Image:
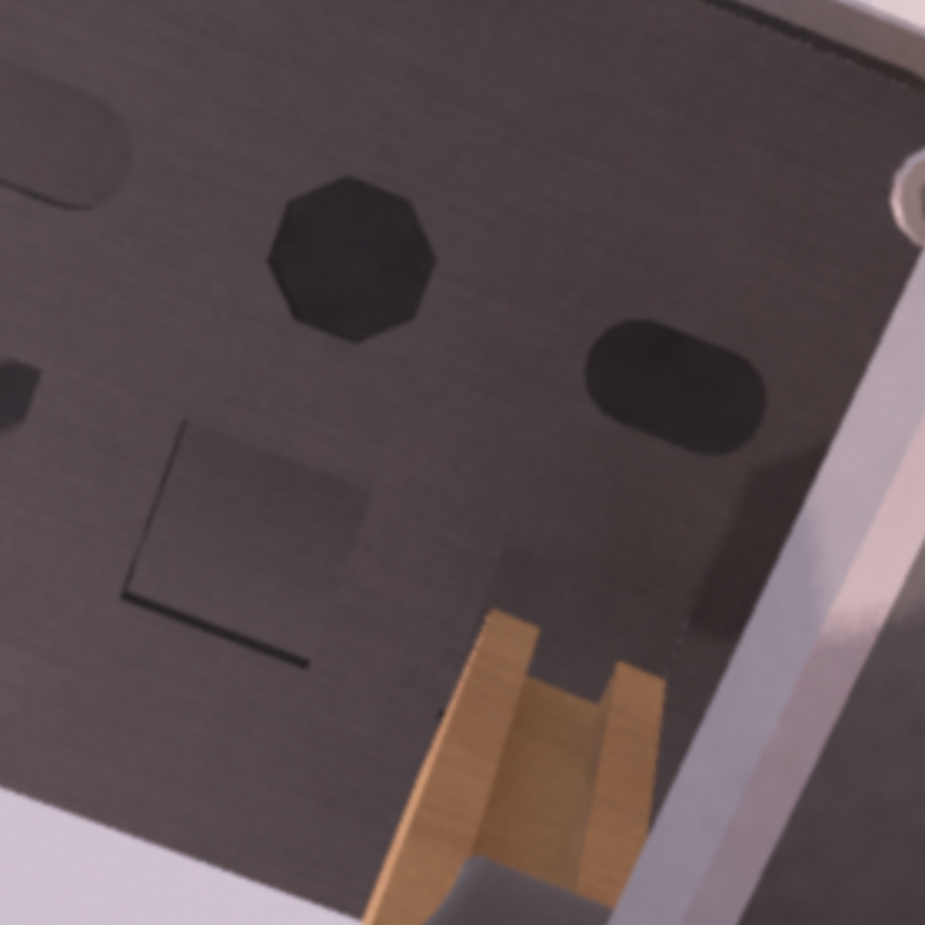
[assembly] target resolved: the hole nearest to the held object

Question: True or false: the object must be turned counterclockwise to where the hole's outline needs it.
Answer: True
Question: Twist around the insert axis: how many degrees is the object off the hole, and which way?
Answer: 2°, clockwise
